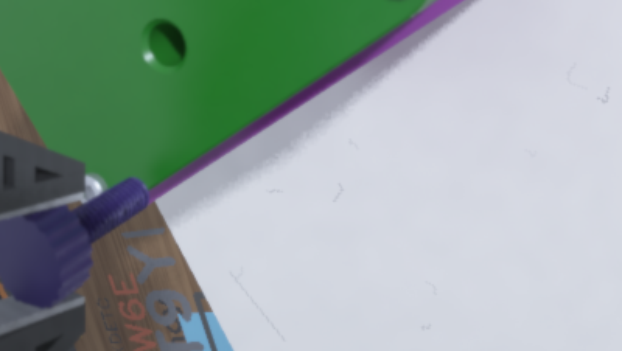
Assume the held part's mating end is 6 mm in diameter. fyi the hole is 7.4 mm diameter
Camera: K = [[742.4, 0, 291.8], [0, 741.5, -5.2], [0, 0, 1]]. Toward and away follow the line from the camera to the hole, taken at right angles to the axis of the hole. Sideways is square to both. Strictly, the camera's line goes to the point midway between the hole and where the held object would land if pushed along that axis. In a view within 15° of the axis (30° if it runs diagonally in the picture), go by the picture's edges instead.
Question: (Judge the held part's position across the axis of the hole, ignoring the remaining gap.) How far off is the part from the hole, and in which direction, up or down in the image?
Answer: 19.0 mm down
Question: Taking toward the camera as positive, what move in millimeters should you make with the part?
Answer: 16.4 mm
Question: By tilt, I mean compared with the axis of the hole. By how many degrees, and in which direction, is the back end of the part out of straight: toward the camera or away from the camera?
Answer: 2.3°, away from the camera
